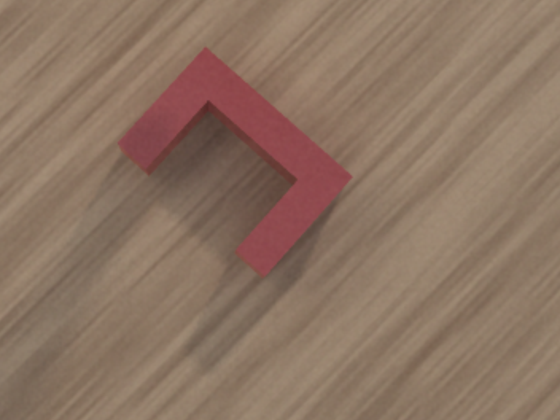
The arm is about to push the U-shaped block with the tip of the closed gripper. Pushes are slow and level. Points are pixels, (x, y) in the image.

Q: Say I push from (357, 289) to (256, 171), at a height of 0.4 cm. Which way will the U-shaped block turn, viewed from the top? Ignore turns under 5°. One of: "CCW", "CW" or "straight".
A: straight
